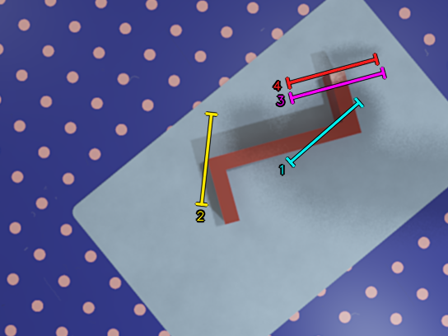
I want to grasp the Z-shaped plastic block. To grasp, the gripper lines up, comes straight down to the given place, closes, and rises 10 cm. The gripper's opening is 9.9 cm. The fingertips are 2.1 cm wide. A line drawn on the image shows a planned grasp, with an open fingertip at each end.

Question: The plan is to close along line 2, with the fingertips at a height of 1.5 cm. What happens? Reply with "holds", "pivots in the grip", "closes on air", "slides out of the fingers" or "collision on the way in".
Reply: slides out of the fingers
